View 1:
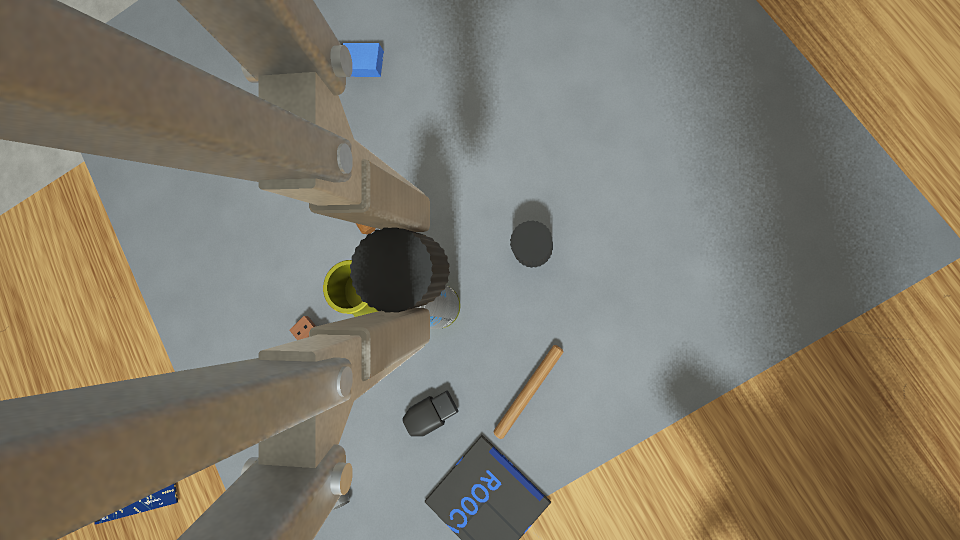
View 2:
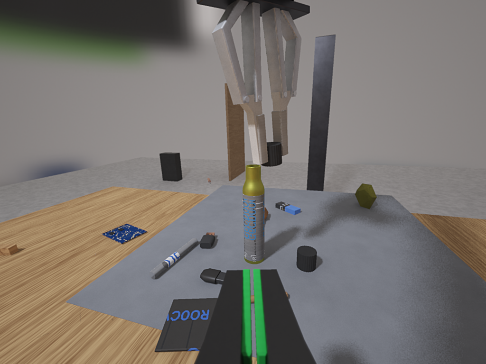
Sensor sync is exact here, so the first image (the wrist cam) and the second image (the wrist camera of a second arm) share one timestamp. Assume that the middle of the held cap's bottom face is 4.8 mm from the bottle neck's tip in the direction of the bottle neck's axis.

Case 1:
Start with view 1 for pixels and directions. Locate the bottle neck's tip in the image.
[347, 286]
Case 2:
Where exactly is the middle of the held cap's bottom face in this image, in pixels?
[413, 269]
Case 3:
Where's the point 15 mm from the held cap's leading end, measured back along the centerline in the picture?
[397, 269]
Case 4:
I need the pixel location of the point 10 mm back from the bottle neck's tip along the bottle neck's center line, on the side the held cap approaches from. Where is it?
[332, 283]
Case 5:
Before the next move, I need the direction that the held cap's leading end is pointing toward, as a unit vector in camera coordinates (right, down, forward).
[0.15, 0.00, 0.99]
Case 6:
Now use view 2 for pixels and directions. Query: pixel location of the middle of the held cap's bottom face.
[271, 163]
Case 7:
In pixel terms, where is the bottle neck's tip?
[253, 165]
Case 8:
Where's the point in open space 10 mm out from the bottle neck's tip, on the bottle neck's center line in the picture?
[253, 156]
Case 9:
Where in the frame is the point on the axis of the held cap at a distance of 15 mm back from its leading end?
[270, 149]
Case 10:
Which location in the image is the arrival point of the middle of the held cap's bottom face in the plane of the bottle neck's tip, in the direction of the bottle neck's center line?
[271, 168]
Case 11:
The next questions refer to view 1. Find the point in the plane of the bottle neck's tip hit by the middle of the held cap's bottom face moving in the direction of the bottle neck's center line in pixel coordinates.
[418, 272]
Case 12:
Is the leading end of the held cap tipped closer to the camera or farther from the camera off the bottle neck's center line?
farther
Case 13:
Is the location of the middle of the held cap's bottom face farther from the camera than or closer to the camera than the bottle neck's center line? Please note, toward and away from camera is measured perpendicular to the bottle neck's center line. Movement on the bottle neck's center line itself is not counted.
closer
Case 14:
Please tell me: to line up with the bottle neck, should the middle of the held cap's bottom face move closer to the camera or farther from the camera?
farther
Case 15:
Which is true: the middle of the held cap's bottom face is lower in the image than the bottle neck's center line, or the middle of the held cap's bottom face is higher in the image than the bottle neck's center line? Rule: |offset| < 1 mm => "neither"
higher
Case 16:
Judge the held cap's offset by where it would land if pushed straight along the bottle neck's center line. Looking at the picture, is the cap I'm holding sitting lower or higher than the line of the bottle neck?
higher
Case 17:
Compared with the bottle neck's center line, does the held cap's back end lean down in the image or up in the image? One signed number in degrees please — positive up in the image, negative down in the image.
-7
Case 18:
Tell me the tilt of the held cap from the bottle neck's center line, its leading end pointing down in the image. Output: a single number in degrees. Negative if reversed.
-7
